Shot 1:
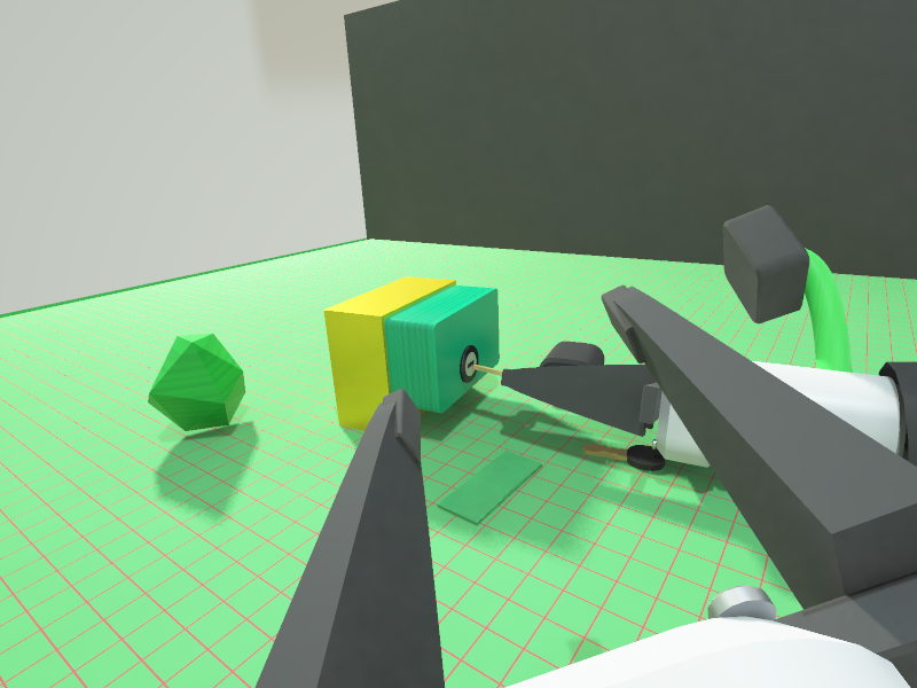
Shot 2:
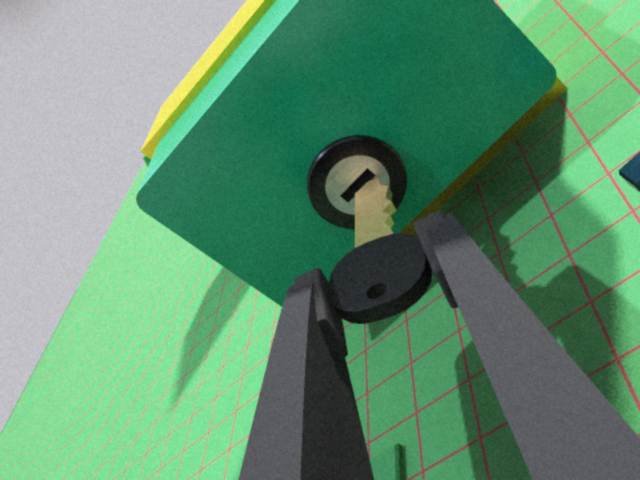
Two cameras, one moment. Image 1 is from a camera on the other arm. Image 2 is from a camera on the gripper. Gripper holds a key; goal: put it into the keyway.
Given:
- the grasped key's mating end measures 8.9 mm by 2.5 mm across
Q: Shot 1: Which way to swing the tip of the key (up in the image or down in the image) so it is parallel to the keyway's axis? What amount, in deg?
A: down, 4.4°

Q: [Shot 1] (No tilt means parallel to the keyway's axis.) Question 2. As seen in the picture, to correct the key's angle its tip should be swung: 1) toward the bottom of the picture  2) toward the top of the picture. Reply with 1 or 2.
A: 1

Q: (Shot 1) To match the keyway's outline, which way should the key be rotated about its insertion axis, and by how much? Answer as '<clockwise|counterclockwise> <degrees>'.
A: counterclockwise 21.0

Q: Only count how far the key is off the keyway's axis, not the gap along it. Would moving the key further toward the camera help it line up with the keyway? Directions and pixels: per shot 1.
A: Yes

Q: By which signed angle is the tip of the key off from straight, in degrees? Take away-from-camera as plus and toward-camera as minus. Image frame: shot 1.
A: +8.9°

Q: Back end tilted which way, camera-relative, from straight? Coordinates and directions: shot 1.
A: Toward the camera.

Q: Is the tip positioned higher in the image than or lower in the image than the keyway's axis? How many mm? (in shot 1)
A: lower, 1.1 mm

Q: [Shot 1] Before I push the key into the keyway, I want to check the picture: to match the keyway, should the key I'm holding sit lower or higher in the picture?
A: higher
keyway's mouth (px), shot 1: (470,364)
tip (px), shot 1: (473,366)
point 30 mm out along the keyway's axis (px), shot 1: (516,370)
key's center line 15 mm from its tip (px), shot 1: (494,371)
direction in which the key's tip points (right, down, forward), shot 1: [-0.80, -0.17, 0.58]
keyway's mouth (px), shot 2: (357,185)
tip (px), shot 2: (374,184)
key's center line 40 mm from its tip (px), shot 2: (380,300)
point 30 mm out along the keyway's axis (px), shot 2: (376,250)
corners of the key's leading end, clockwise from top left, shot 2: (367,181), (378,177), (382,186), (371,190)
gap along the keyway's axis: 0.4 mm
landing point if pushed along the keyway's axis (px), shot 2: (374,183)
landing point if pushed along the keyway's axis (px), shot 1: (473,366)
